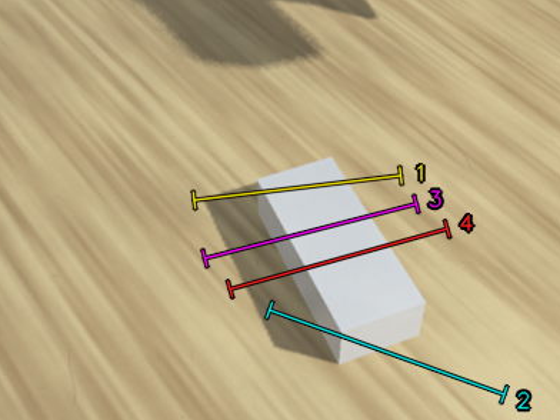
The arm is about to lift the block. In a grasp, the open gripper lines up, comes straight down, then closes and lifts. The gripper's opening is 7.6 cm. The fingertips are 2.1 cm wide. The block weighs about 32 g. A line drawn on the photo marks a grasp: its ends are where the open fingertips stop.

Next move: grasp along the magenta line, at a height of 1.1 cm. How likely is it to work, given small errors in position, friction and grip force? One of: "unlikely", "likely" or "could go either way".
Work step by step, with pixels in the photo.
Open fingertips: (204, 258) and (416, 204)
Way in: clear.
The fingers overlap it by 0.7 cm from their tips.
Width at the pads: 2.9 cm
Once gripped, the pads press on it head-on.
Weight: about 32 g
Center of mass: (335, 254), 1.0 cm horizontally from the middle of where it's gripped
The pads can hold that.
Answer: likely
